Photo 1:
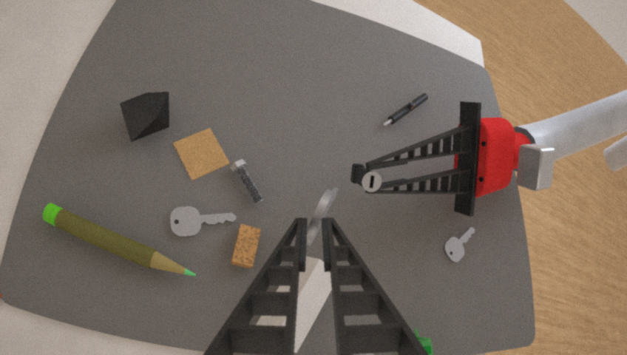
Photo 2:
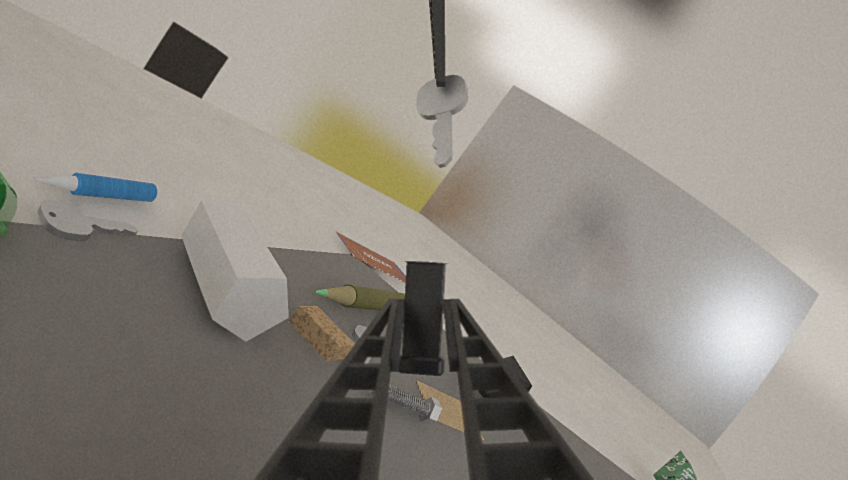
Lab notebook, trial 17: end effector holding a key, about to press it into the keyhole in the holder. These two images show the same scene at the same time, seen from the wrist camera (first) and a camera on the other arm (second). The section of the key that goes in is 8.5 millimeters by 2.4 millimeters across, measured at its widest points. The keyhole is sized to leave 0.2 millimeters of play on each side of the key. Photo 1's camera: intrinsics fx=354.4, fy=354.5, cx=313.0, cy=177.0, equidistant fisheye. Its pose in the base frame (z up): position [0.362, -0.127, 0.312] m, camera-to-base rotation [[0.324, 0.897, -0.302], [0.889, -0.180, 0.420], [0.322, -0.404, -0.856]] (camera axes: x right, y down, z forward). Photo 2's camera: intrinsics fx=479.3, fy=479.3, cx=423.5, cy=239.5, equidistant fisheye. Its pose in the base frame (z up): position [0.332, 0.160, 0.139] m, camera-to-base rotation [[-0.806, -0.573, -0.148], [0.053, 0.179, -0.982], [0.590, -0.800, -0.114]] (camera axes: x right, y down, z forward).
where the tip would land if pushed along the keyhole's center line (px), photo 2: (437, 268)
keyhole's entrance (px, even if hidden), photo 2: (426, 262)
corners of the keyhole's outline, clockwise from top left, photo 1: (370, 175), (374, 175), (372, 188), (369, 187)
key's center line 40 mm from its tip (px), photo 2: (442, 98)

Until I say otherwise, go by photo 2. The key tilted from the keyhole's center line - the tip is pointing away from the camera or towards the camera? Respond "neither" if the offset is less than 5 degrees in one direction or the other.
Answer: towards
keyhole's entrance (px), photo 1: (371, 181)
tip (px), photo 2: (441, 165)

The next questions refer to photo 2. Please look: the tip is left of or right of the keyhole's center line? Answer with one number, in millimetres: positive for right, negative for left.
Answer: 3.9

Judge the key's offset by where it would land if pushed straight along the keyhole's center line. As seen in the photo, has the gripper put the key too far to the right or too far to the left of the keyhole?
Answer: It has put it too far to the right.

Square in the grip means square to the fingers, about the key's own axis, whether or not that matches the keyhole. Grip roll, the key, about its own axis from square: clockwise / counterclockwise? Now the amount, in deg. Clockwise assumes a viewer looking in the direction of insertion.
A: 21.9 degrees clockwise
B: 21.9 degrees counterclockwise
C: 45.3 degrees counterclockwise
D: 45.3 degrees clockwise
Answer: A
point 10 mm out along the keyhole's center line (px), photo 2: (427, 231)
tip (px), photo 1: (334, 193)
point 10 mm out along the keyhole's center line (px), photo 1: (377, 184)
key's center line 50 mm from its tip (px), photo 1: (314, 224)
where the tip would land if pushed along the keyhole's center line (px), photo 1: (319, 179)

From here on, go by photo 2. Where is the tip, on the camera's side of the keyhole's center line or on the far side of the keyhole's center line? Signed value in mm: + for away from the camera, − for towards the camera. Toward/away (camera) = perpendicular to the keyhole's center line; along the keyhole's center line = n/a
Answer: 37.2

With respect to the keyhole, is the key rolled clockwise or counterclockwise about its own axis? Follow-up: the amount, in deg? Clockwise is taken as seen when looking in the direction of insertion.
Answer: clockwise, 15.7 degrees
